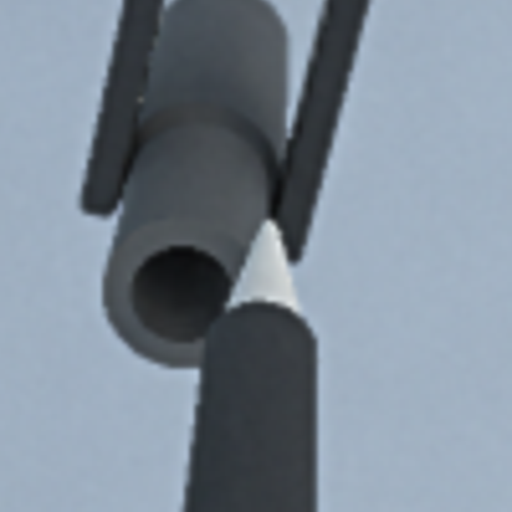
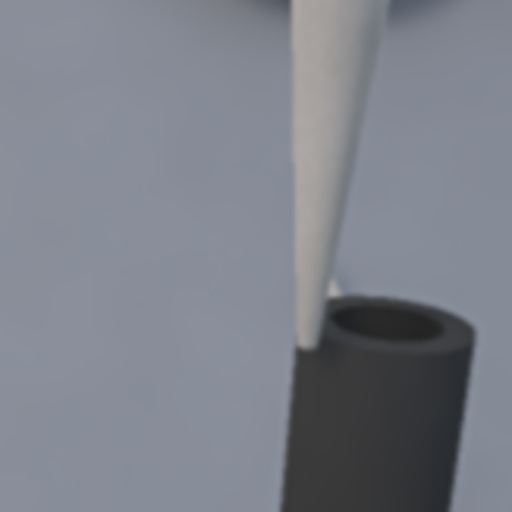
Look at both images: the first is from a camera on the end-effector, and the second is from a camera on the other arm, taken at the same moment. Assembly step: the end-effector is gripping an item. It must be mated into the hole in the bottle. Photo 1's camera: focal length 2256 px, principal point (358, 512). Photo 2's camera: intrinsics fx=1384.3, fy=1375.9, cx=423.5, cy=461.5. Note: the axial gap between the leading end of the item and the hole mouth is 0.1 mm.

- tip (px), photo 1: (268, 229)
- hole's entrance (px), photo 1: (182, 294)
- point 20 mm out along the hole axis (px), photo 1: (171, 360)
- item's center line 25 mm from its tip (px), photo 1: (263, 308)
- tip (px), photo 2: (306, 344)
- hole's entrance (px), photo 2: (387, 323)
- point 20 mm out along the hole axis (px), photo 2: (411, 123)
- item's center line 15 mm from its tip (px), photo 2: (322, 186)
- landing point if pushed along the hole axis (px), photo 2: (306, 346)
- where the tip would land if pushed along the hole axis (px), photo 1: (268, 228)

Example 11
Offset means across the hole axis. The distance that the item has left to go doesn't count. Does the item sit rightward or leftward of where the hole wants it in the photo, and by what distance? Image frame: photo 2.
Leftward, 7.5 mm

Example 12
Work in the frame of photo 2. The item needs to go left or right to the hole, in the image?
Right

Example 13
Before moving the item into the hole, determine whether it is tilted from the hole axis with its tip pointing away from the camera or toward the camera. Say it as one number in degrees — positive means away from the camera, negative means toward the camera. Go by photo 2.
0.0

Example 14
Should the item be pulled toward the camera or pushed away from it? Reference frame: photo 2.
pushed

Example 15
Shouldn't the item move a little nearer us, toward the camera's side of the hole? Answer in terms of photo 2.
No
